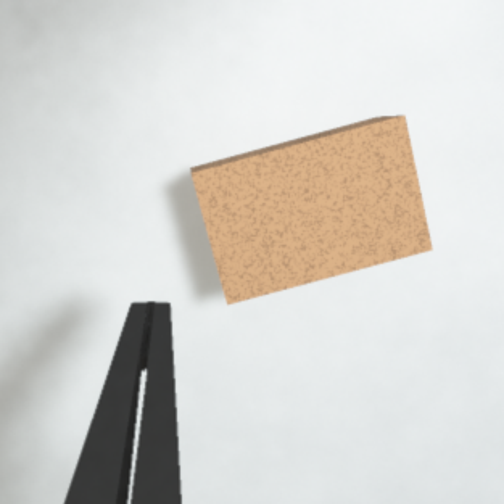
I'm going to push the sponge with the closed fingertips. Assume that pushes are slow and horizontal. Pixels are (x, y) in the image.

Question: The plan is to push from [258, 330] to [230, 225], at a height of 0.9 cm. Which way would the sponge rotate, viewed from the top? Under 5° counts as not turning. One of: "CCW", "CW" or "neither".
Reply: CW
